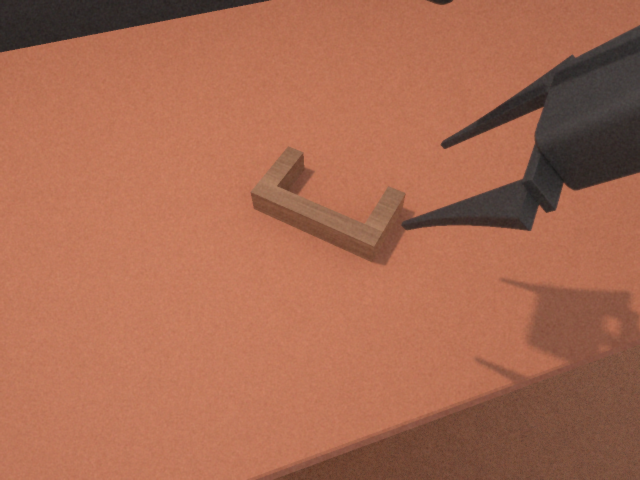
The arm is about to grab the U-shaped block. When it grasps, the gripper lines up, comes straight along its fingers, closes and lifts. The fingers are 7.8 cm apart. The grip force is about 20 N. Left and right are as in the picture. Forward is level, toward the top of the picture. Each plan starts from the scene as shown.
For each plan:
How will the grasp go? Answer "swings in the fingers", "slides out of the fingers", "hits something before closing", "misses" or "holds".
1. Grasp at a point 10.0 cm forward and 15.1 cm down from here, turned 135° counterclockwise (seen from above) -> slides out of the fingers
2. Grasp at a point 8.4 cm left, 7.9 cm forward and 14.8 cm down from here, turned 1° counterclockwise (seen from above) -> holds
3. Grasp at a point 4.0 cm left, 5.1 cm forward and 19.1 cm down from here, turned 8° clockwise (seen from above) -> hits something before closing
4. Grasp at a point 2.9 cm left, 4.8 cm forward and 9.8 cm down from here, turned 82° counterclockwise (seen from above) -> misses
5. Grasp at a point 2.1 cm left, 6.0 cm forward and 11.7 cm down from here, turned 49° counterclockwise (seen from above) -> misses
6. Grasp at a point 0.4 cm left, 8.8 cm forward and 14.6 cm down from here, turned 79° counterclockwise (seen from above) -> holds
